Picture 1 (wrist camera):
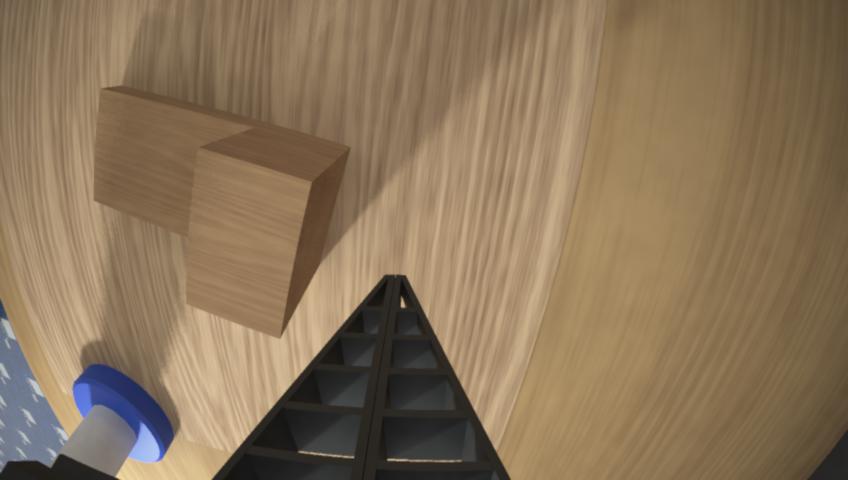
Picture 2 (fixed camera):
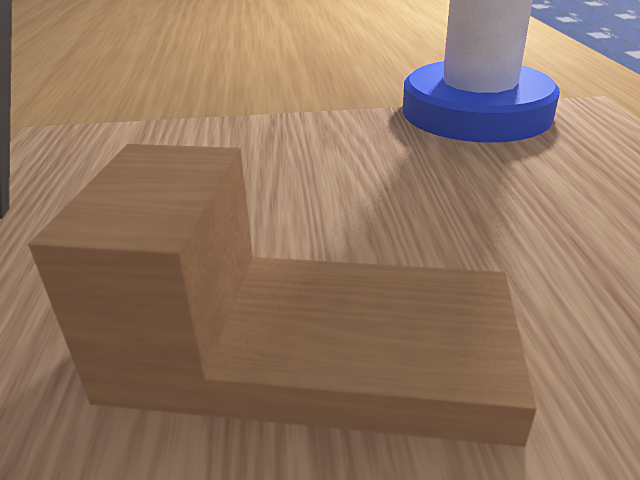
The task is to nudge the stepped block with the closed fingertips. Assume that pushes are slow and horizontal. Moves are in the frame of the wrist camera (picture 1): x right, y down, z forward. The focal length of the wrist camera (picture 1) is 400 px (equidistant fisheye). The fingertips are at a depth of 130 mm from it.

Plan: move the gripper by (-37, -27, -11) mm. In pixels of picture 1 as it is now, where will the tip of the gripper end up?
(276, 197)

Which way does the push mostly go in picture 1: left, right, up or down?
left

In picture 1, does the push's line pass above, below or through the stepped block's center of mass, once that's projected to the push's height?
Above it

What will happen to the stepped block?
It slides, and turns counterclockwise by about 10° (seen from above).
